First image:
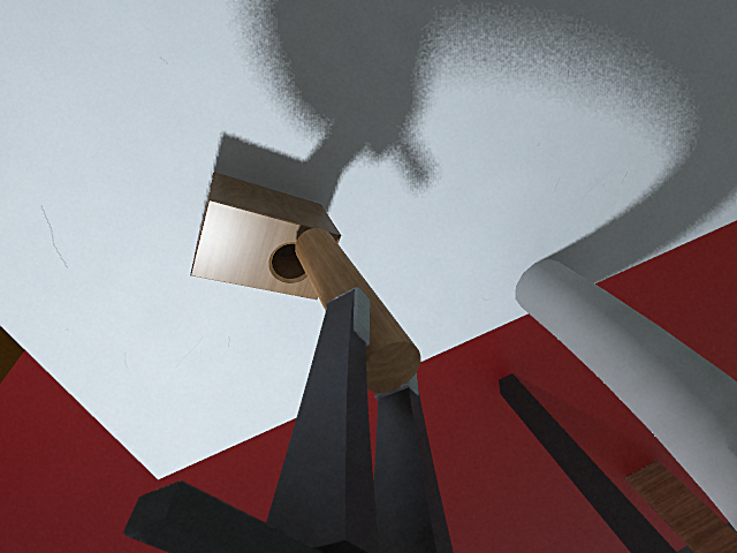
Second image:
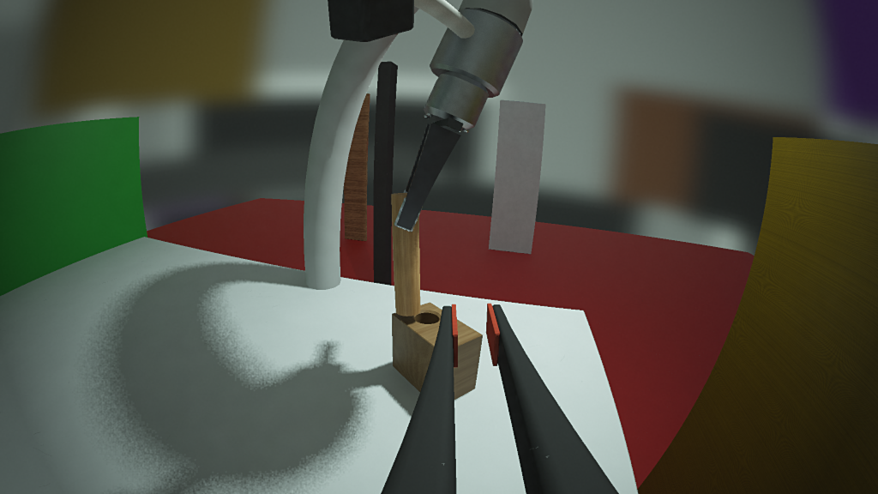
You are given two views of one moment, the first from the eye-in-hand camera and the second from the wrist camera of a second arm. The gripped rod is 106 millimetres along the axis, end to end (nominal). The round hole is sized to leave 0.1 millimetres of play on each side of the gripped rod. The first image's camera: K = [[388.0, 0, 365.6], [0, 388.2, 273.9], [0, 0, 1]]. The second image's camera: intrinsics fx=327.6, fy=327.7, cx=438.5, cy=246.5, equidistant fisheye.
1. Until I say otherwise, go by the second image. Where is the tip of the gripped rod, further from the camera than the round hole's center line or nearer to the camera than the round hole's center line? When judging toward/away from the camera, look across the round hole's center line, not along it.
Nearer

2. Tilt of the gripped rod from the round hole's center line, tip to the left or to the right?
Right

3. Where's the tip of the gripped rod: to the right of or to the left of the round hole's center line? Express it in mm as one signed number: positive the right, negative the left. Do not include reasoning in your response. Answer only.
-18

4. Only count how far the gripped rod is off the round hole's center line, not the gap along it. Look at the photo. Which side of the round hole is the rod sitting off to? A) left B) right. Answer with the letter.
A

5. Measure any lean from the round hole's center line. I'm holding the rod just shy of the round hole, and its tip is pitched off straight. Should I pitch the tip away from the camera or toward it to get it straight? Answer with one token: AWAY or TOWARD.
AWAY

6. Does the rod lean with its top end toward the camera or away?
away
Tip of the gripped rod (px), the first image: [314, 246]
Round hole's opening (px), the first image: [292, 263]
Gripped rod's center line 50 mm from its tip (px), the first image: [342, 289]
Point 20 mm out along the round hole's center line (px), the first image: [296, 278]
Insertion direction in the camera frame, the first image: [-0.29, -0.45, 0.85]
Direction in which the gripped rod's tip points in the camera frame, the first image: [-0.36, -0.46, 0.81]
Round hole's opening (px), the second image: [427, 316]
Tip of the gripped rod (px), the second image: [408, 310]
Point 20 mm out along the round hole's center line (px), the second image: [427, 297]
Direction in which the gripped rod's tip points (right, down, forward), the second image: [0.00, 0.97, 0.24]
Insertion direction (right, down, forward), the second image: [-0.05, 0.95, 0.30]
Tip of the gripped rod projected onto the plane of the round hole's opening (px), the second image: [408, 318]
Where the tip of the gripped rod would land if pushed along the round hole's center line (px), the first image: [312, 241]
